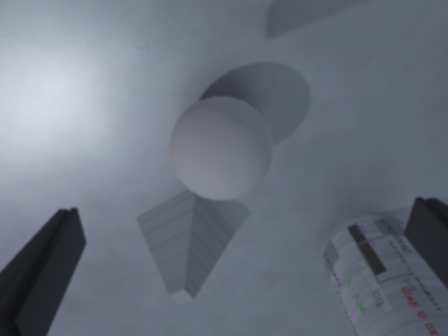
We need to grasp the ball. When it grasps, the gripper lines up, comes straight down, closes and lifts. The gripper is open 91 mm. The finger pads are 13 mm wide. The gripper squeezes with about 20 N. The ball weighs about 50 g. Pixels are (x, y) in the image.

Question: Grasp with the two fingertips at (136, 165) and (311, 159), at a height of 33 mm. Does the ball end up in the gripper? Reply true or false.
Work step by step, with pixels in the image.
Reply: Way in: clear.
The fingers overlap it by 21 mm from their tips.
Width at the pads: 51 mm
Once gripped, the pads press on it about 10° from head-on.
Weight: about 50 g
Center of mass: (220, 147), 5 mm horizontally from the middle of where it's gripped
The pads can hold that.
Answer: true
